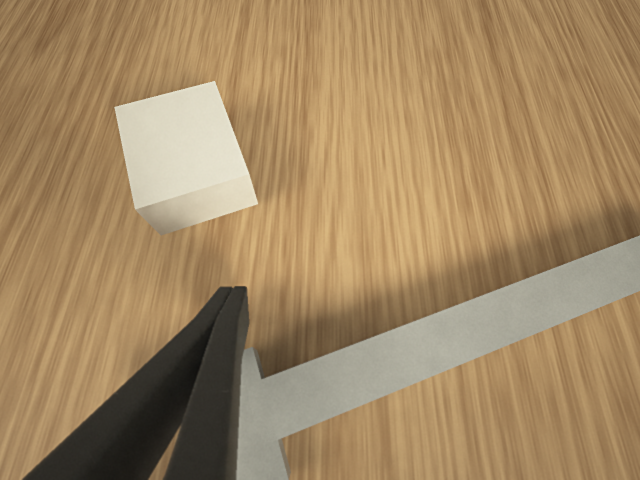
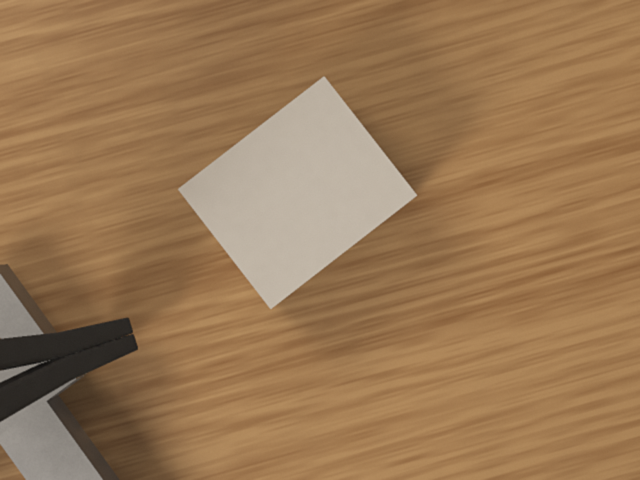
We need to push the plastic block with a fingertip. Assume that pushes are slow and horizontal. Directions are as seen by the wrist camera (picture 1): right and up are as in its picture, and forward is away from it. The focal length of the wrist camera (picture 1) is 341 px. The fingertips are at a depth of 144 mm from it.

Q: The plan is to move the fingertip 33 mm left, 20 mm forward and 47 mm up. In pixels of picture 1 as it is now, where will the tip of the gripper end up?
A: (176, 199)

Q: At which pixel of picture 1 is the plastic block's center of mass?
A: (188, 156)

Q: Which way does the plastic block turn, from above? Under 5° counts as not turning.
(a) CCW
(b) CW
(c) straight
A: b

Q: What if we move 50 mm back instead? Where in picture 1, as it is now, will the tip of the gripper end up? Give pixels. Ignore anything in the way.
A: (188, 339)
